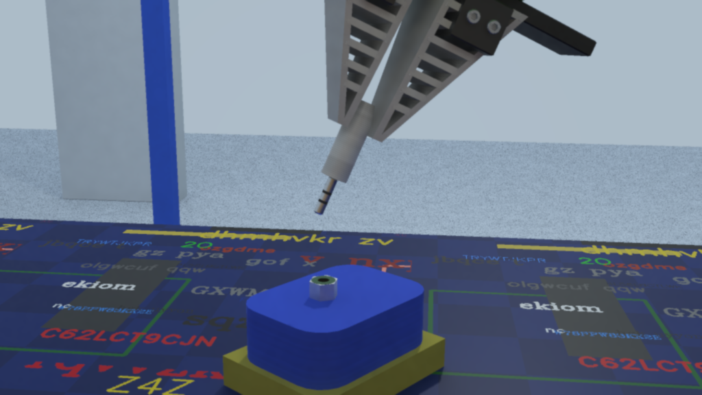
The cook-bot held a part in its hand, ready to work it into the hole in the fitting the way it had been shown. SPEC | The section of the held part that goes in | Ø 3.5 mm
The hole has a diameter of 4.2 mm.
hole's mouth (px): [323, 280]
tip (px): [317, 213]
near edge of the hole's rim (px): [323, 282]
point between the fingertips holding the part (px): [354, 130]
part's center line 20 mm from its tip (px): [340, 161]
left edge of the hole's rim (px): [317, 280]
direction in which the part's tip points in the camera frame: [-0.40, 0.91, 0.08]
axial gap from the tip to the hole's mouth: 22.7 mm
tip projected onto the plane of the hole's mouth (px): [318, 274]
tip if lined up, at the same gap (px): [323, 218]

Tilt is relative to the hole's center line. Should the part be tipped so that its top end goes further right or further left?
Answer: left

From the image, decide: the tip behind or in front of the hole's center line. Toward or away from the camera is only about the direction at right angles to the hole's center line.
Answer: behind

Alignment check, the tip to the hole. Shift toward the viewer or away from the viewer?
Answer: toward

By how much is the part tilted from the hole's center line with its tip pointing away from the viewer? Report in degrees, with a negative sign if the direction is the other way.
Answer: -8

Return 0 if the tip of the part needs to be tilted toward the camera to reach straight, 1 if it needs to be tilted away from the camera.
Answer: 1
